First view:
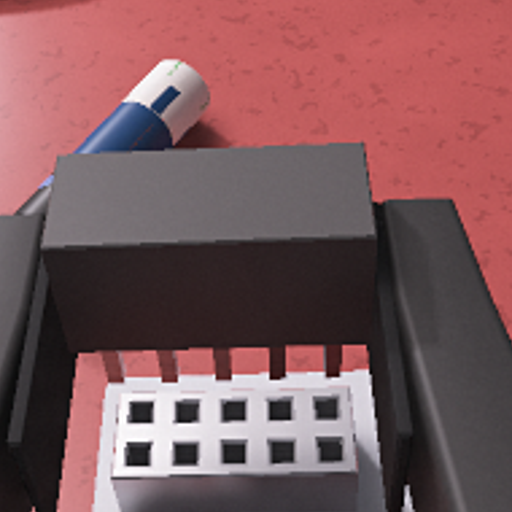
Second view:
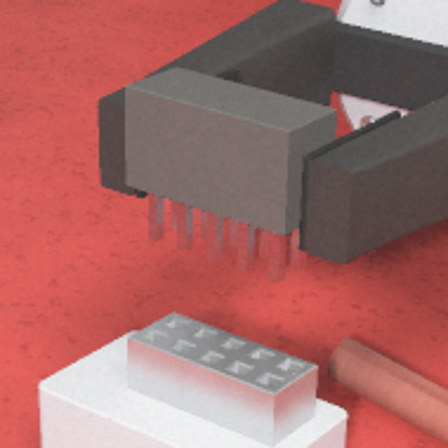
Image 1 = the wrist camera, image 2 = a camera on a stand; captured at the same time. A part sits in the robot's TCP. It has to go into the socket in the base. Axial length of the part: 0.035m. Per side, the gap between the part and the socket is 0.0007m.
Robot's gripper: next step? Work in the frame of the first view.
It's lined up and straight, so slide it straight in.

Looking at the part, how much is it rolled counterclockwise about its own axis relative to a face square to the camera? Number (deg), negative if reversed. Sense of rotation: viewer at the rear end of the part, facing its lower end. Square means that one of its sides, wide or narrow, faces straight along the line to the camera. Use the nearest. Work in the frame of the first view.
-5
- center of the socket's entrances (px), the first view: (233, 430)
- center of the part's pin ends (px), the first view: (224, 351)
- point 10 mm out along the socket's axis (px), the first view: (230, 398)
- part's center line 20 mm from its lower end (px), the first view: (215, 266)
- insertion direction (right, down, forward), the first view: [0.07, 0.70, 0.71]
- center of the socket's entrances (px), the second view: (221, 350)
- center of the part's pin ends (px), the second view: (226, 252)
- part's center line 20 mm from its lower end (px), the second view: (228, 164)
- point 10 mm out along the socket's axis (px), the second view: (222, 310)
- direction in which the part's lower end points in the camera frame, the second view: [-0.04, 0.86, 0.50]
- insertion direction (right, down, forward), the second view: [-0.04, 0.87, 0.50]
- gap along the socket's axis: 23.6 mm
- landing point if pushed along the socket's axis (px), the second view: (223, 349)
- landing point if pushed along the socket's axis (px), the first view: (232, 433)
